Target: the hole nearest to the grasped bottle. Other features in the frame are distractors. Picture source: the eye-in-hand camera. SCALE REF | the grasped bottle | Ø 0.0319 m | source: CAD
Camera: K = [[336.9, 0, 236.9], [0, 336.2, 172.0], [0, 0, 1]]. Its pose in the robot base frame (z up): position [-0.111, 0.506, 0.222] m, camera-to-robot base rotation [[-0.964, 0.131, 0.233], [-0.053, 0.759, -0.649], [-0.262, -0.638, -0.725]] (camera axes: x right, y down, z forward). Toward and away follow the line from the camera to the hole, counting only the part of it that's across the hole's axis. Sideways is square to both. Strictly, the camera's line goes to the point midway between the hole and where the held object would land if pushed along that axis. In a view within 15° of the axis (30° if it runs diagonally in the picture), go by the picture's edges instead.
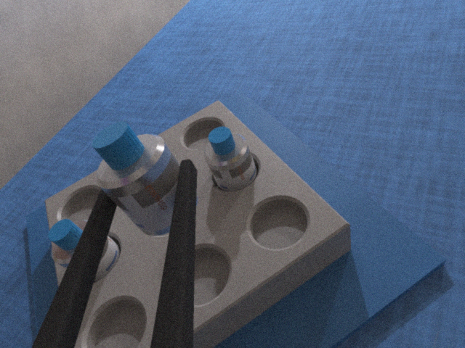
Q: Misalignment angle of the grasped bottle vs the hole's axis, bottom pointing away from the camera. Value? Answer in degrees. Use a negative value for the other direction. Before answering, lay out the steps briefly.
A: Bottom at [170, 210]
30 mm back along its center line: [135, 166]
If it were straight, that would be at [140, 169]
The difference has a component of 6.7 px away from the camera
At about 1.5 px/mm, that's 6.7 / 1.5 = 4.5 mm
Its rear end leans asin(4.5 / 30) = 9° that way, so its bottom points toward the camera
Final answer: -9
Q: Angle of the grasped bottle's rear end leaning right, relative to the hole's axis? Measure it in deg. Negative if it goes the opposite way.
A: -1
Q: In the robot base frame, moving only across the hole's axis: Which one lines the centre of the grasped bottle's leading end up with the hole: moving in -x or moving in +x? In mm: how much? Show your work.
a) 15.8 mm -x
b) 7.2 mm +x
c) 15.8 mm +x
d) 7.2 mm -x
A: Move right ≈ -8.0 mm, along [-0.76, -0.65, 0.00]
Move away from the camera ≈ 1.7 mm, along [0.65, -0.76, 0.00]
x: -8.0 × -0.76 + 1.7 × 0.65 = 7.2 mm
Final answer: b
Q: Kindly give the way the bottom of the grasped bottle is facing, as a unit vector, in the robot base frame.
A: [-0.12, 0.10, -0.99]
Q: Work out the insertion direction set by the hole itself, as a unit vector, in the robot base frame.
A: [0.00, 0.00, -1.00]
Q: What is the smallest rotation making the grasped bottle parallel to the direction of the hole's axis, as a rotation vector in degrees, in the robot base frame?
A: [-6, -7, 0]
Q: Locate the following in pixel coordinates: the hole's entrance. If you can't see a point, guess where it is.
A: [199, 273]
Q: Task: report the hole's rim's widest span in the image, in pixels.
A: 63 px
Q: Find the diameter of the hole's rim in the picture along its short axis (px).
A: 52 px
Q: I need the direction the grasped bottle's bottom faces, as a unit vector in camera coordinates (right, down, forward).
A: [0.37, 0.69, 0.63]
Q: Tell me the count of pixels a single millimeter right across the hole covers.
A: 1.7
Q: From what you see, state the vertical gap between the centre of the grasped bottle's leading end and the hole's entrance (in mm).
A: 61.9 mm
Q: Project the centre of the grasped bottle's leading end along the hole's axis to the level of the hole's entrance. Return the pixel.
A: [211, 266]
